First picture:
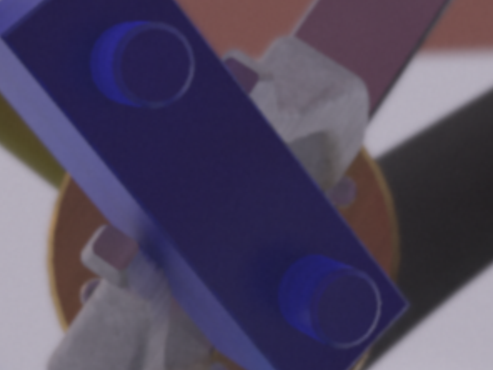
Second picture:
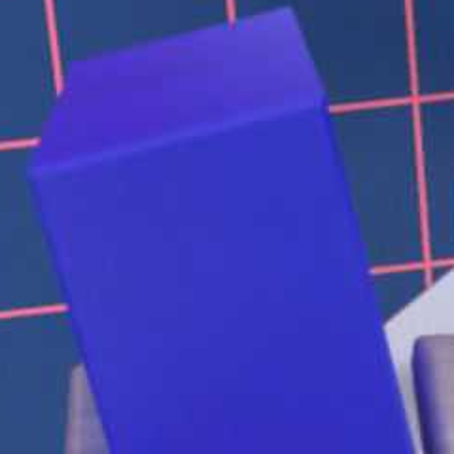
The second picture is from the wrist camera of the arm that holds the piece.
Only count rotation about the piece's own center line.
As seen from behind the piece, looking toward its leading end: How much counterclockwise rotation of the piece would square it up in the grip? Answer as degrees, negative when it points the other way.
-13
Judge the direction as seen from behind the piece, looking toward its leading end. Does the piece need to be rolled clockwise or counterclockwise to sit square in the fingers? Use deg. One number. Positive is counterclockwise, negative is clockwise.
-13
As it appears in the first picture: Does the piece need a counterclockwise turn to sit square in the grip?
Yes
